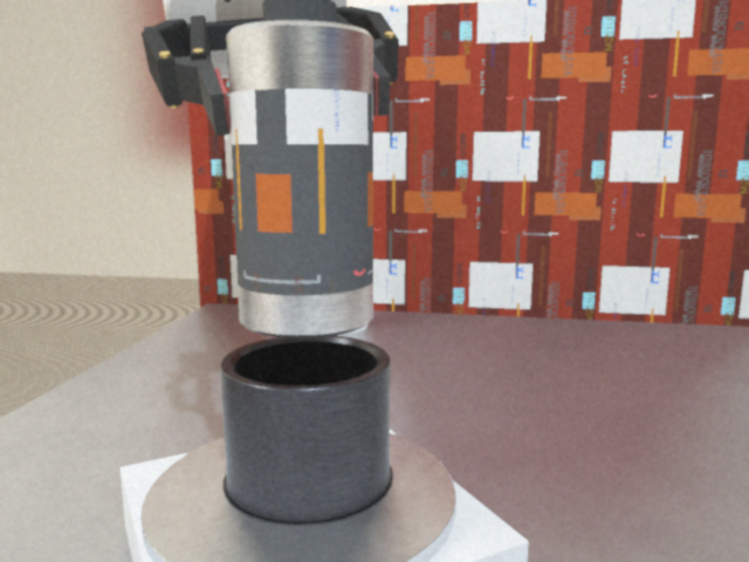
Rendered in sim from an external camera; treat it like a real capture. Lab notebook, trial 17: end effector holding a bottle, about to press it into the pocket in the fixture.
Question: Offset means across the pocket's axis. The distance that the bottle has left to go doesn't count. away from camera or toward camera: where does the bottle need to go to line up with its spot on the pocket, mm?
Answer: away from camera, 5.4 mm
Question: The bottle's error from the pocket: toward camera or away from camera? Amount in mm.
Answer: Toward camera, 5.4 mm.
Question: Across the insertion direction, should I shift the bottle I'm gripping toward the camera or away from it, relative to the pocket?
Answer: I should shift it away from the camera.
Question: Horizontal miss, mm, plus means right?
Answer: 0.9 mm
